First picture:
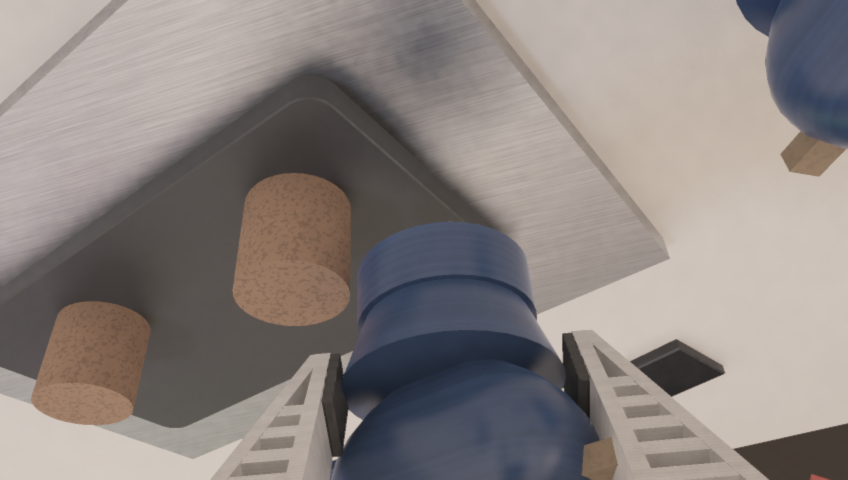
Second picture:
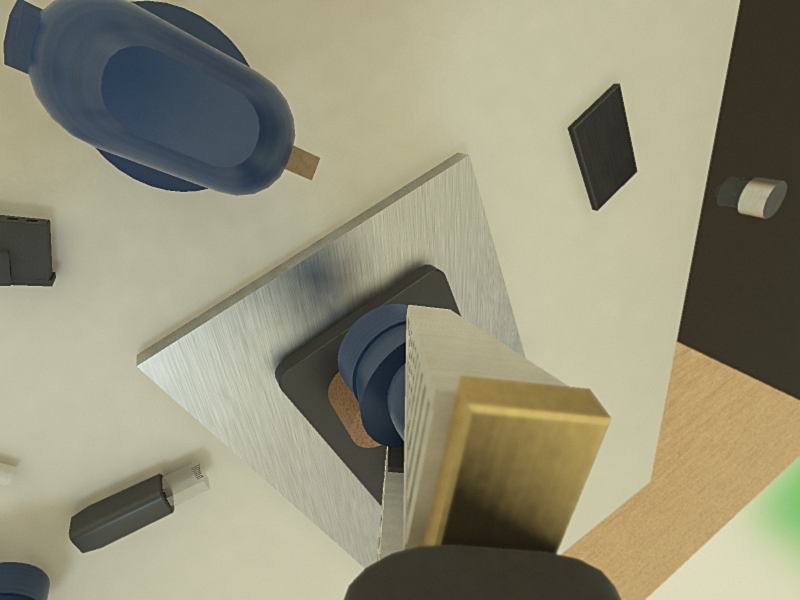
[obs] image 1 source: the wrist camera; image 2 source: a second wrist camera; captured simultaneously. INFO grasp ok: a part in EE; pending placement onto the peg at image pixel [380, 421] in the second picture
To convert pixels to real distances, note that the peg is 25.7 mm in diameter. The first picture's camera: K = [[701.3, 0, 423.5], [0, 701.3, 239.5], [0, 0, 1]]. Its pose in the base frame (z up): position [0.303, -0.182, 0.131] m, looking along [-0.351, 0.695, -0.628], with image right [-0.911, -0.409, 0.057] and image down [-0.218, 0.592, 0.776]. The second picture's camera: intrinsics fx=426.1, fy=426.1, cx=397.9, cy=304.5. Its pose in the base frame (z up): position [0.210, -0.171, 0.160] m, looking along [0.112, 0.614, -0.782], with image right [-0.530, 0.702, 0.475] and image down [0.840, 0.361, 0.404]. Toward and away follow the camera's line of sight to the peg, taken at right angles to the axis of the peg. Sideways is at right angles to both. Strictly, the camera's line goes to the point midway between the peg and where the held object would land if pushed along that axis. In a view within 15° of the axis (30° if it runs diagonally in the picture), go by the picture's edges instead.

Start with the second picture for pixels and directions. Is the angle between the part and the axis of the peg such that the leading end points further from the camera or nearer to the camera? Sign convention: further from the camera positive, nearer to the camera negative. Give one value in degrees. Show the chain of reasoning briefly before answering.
Leading end at [384, 349]
10 mm back along its center line: [397, 363]
If it were straight, that would be at [397, 363]
The difference has a component of 0.1 px further from the camera
At about 2.08 px/mm, that's 0.1 / 2.08 = 0.0 mm
Its rear end leans asin(0.0 / 10) = 0° that way
Answer: 0
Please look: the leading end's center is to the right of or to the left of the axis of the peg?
Right
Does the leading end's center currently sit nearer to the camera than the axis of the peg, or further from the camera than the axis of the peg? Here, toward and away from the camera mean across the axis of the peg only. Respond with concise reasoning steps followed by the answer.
The second picture: leading end at [384, 349], peg at [380, 421]
The first picture: leading end at [443, 275], peg at [292, 295]
Let g be the gap along the axis, d the offset away from the second picture's camera, and s the offset to the right in the second picture
s ≈ 18.5 mm
In the second picture it looks -19.5 mm out along the axis: 0.75 g + 0.66 d - 0.05 s = -19.5
In the first picture it looks 32.0 mm across the axis (right is positive): -0.61 d + 0.79 s = 32.0
Solving: g = 0.3 mm, d = -28.5 mm
Answer: Nearer
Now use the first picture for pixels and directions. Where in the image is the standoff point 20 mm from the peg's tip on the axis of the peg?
[286, 375]
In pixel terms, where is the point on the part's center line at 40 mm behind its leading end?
[458, 453]
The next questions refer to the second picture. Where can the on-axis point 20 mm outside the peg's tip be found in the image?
[404, 455]
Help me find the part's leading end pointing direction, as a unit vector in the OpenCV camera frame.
[-0.48, -0.41, 0.78]
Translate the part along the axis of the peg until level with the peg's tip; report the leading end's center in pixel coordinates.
[384, 349]
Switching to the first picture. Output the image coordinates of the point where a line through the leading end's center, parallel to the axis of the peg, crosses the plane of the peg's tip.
[442, 274]
